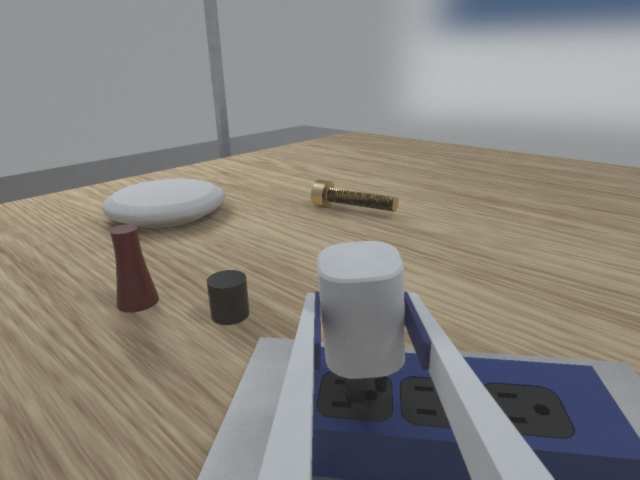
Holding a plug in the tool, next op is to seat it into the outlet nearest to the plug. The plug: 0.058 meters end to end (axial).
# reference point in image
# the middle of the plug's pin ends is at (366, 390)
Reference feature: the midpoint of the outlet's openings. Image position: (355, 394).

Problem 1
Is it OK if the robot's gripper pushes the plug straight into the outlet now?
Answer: No. Swing the plug's tail end 4.0° right, pivoting on its tip. Turn it 7.8° clockwise, as seen from its tail end. Move the plug 4.2 mm left. Then guide it straight in.
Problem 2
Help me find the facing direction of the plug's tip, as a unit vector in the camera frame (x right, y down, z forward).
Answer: [0.08, 0.92, 0.38]
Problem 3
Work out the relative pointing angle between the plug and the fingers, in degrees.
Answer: 84.3°
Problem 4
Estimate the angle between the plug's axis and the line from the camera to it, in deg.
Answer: 48.6°
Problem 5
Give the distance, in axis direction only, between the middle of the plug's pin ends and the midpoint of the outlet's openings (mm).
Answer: 2.4 mm
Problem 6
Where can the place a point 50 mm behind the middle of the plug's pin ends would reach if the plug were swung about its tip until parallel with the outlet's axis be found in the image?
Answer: (369, 278)
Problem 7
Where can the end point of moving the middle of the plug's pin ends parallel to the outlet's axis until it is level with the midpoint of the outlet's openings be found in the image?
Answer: (366, 394)
